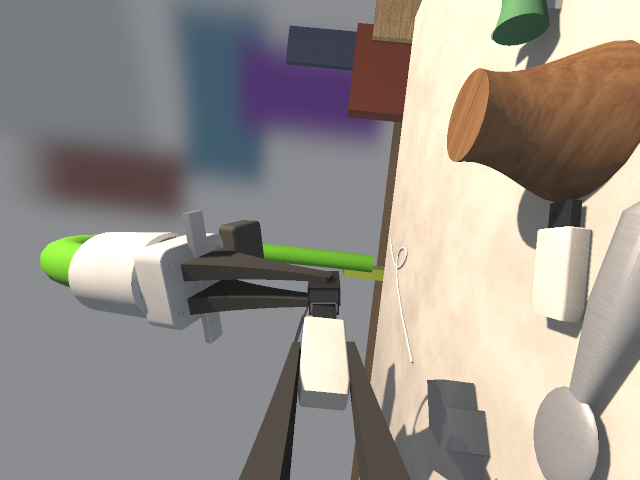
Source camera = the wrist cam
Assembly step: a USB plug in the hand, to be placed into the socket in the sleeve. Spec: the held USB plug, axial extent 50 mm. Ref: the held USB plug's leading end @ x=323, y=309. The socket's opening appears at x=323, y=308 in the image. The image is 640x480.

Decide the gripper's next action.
Swing the USB plug's rear end 9 degrees nearer to the camera, pivoting on its tip. Roll it 8 degrees anticlockwise, as seen from its rear end. Shift the USB plug 3.7 mm further from the camera. Then slide it straight in.

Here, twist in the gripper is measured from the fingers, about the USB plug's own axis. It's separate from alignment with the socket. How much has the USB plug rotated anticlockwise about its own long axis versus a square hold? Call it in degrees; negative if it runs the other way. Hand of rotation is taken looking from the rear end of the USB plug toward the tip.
-7

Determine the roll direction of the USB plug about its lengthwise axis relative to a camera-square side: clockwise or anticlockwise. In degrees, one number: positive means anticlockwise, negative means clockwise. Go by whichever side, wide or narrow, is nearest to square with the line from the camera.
-7
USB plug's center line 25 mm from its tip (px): x=323, y=346
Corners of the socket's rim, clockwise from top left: x=312, y=304, x=335, y=303, x=335, y=312, x=312, y=312
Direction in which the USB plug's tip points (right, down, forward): [0.01, -0.41, 0.91]
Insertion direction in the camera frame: [0.02, -0.26, 0.97]
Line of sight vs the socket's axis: 28 degrees
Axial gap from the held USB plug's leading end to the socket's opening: 8.4 mm
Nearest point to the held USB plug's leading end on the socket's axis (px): x=323, y=316
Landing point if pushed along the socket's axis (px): x=323, y=301
